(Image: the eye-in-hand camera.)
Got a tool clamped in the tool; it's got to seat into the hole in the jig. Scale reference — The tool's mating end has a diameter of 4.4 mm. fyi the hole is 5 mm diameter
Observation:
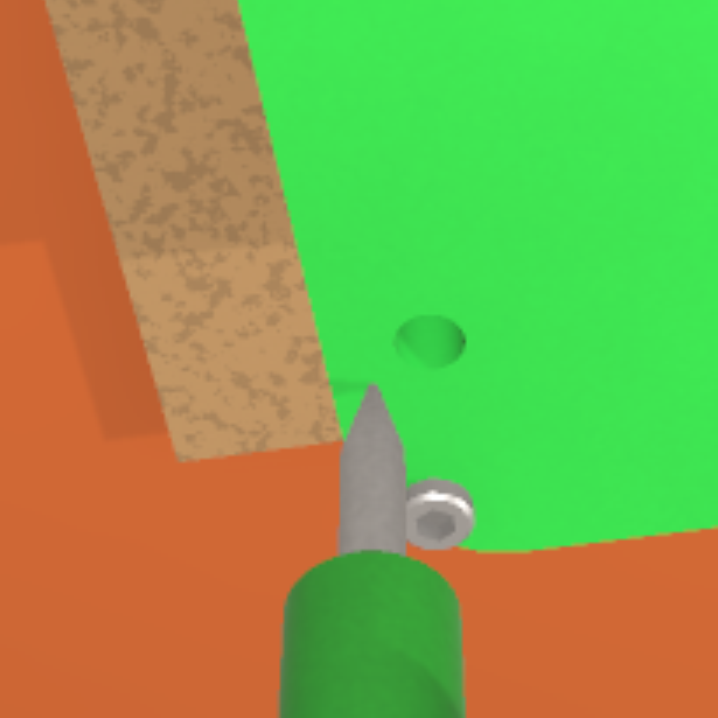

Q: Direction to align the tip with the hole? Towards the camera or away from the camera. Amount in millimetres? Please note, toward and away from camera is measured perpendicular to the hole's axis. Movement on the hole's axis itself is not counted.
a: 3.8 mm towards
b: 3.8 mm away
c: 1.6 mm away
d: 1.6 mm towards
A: a
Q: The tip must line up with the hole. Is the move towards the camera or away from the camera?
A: towards
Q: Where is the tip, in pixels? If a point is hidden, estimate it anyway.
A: [373, 386]
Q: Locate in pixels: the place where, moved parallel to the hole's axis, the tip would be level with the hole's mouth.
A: [373, 384]
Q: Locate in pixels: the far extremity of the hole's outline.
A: [430, 369]
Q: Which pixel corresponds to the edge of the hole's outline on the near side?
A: [429, 314]
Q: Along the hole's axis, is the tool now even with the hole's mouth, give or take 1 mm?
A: yes
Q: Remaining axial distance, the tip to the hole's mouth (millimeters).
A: 0.2 mm
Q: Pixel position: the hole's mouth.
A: [429, 342]
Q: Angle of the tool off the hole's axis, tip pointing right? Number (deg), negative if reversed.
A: 0
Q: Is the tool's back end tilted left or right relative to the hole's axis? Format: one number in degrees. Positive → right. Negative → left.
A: 0
